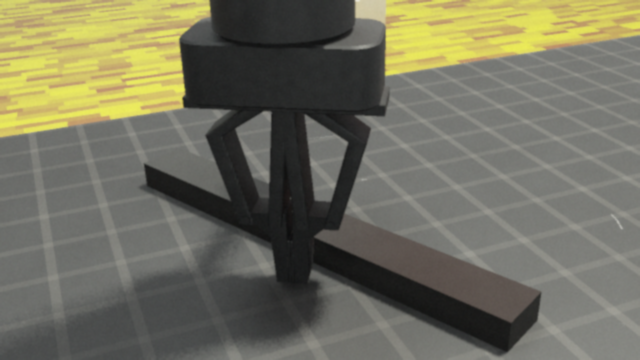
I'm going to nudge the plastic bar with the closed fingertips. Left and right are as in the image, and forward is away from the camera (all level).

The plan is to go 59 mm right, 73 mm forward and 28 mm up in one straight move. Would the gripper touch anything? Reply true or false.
true
